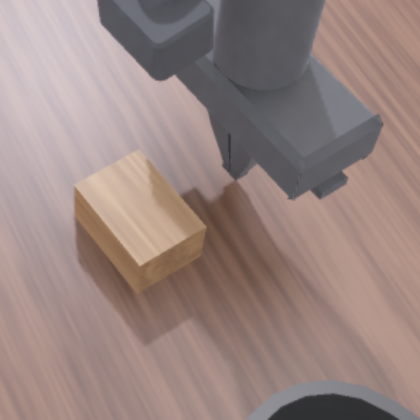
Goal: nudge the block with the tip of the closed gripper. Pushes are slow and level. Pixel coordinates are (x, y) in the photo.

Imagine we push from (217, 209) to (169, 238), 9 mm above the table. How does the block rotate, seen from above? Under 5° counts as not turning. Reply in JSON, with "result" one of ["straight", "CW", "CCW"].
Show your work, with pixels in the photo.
In the photo, it goes mostly left.
The center of mass is at (138, 220). Projected to the push's height, it's at (137, 226).
The push's line passes below the center of mass.
Pushing left, below the center of mass, turns it clockwise.
Answer: {"result": "CW"}
